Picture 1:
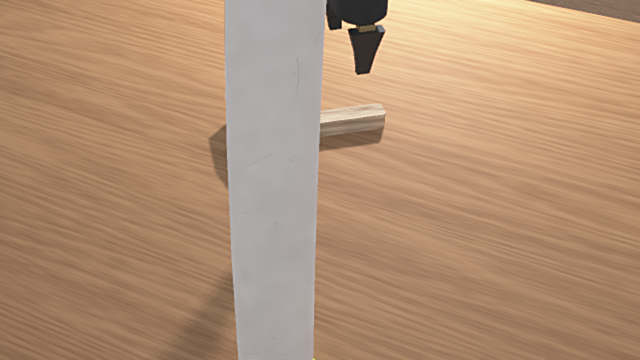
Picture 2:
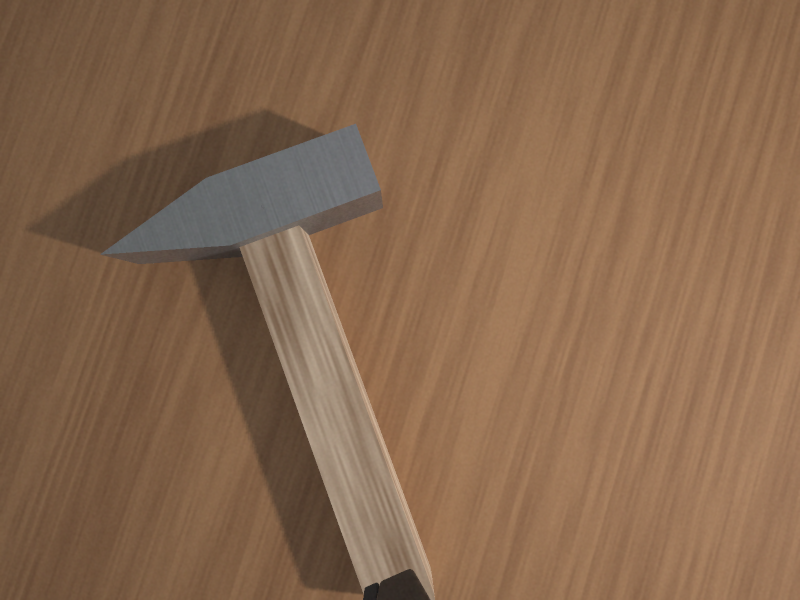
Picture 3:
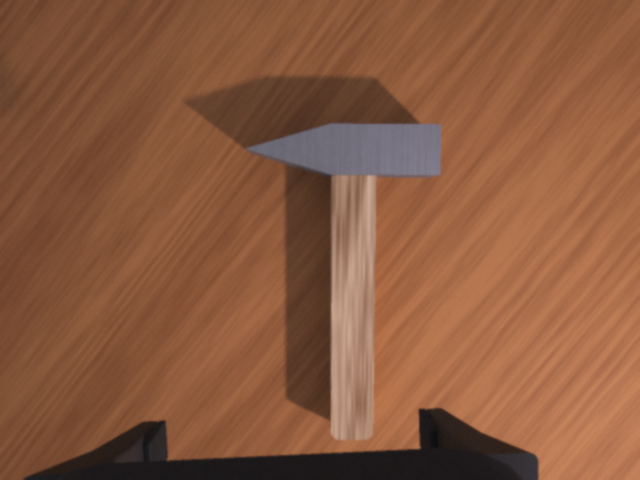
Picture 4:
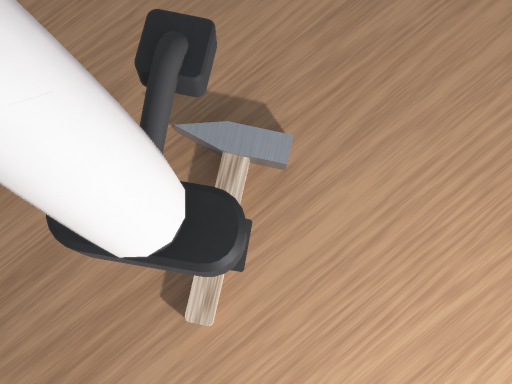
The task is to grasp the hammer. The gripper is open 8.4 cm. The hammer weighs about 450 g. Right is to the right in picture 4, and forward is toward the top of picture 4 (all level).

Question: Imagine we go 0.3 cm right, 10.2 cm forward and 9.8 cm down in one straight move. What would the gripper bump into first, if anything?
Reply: The hammer
